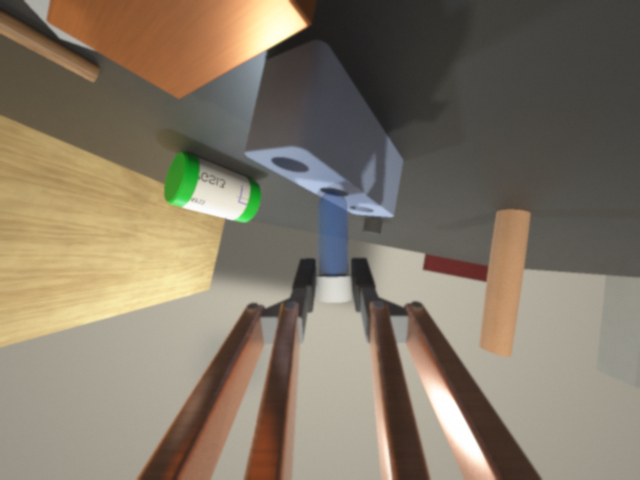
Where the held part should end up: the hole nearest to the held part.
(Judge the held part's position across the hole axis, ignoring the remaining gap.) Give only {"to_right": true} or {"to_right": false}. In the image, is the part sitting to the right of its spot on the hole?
{"to_right": false}
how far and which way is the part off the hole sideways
1.0 mm left
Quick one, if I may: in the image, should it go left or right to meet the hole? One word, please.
right
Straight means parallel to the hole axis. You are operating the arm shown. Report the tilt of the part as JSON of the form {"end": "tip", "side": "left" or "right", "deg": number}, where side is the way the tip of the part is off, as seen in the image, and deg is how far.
{"end": "tip", "side": "left", "deg": 12}
